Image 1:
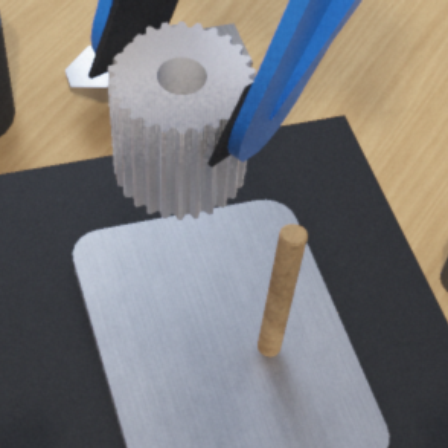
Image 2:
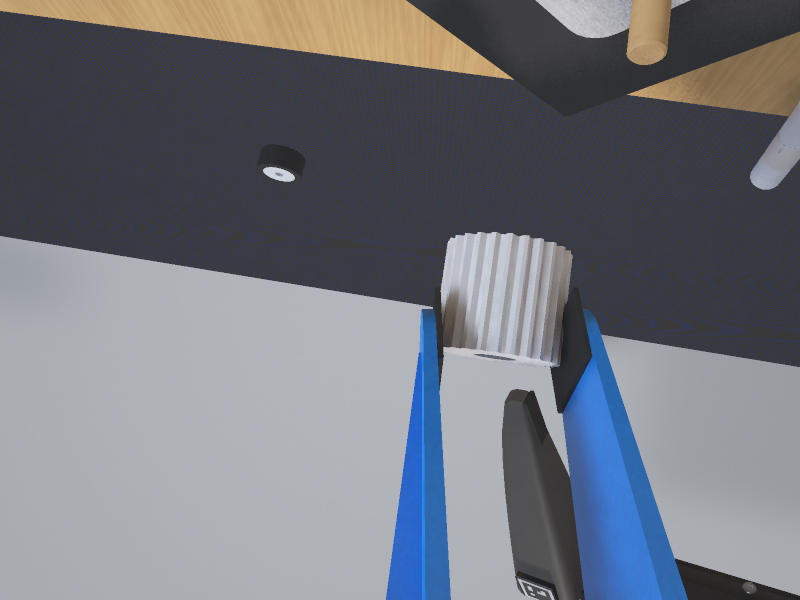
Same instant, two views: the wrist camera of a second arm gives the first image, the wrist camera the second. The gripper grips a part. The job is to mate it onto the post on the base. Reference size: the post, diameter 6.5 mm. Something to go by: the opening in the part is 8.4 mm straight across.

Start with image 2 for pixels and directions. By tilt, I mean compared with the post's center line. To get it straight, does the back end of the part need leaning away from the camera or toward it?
Toward the camera
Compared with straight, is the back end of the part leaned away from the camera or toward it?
Away from the camera
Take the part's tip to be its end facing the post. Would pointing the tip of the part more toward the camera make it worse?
Yes
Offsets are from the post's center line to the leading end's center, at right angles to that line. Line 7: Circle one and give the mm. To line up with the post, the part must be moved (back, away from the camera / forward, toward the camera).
Forward, toward the camera, 20.9 mm
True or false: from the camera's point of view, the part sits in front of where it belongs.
False
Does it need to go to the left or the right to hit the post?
right
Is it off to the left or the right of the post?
left
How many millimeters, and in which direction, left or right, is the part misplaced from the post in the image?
20.3 mm, left
